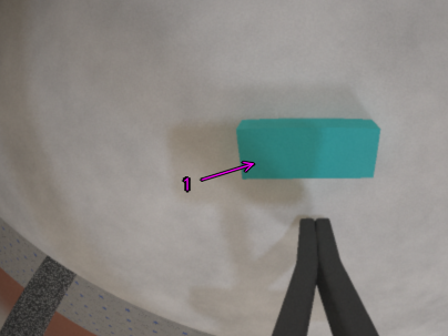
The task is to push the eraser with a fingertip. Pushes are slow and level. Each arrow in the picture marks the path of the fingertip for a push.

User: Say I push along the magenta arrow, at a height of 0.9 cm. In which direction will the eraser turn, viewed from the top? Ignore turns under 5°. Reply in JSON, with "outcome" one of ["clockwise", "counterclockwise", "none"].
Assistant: {"outcome": "none"}
